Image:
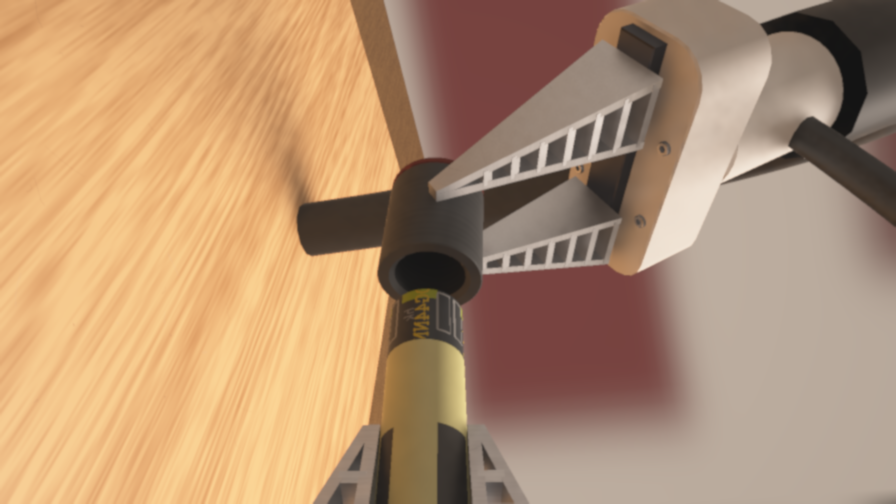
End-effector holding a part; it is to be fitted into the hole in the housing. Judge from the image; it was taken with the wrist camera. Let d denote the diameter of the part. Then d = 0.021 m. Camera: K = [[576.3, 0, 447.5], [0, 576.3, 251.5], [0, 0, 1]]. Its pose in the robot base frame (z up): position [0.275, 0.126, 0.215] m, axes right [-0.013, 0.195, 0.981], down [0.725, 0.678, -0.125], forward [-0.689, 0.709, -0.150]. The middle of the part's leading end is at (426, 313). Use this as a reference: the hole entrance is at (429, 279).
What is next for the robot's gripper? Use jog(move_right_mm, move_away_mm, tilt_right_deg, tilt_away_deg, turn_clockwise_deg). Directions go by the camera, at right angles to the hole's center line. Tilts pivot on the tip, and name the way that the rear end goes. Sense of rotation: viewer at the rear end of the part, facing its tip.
jog(0.0, -1.9, -3, 6, 0)

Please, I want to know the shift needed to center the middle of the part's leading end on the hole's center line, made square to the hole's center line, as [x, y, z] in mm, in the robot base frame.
[0.0, -1.8, 0.5]

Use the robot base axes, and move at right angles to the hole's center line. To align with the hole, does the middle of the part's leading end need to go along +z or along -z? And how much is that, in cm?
0.0 cm

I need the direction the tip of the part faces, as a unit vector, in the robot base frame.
[-0.99, 0.09, -0.04]

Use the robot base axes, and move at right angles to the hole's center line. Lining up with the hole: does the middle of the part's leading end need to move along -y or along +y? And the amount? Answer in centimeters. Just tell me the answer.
0.2 cm -y
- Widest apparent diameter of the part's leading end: 71 px
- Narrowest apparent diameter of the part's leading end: 49 px
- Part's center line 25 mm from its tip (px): (425, 383)
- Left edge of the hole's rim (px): (393, 276)
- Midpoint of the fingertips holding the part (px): (423, 431)
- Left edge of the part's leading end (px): (391, 311)
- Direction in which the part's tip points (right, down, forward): [-0.01, -0.65, 0.76]

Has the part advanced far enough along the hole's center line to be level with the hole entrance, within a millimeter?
No
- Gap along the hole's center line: 1.2 cm
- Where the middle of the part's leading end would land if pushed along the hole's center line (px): (429, 283)
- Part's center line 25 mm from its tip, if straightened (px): (419, 388)
